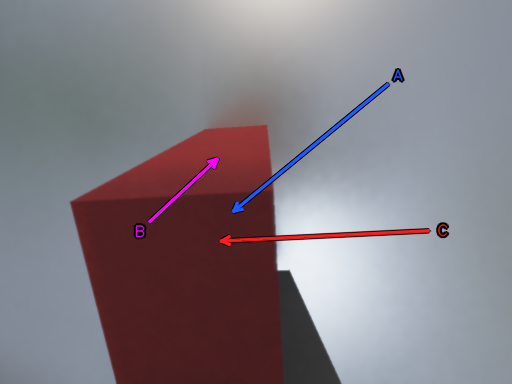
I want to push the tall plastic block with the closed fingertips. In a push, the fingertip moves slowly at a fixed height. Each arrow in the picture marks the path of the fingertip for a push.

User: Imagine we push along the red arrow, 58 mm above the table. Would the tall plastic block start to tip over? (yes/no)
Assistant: yes

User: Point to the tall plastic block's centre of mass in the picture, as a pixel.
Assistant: (226, 202)
